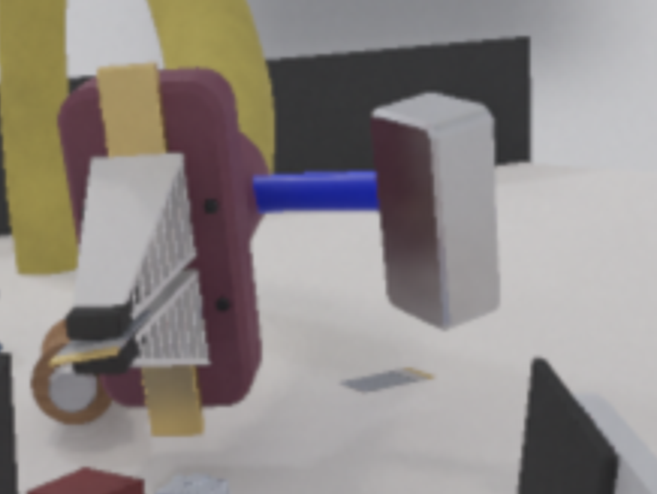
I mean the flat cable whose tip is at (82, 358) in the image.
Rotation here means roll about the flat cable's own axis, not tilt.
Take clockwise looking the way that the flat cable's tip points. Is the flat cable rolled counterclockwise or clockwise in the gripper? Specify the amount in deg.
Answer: Clockwise, 9°
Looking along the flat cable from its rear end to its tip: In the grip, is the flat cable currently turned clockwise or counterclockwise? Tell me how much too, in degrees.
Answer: Clockwise, 9°
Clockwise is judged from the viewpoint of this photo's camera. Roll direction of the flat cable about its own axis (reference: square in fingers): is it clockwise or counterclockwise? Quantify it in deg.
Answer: Counterclockwise, 9°
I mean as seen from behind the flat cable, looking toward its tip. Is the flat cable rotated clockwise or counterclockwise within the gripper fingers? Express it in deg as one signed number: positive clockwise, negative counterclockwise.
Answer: 9
